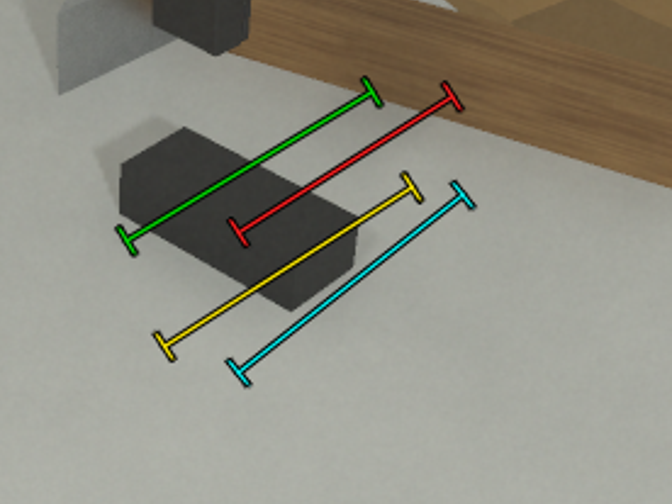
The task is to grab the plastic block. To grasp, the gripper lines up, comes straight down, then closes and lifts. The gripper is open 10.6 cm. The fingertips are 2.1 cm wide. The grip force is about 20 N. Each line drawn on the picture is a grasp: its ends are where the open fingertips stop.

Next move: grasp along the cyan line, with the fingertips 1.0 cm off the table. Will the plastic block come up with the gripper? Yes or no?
No
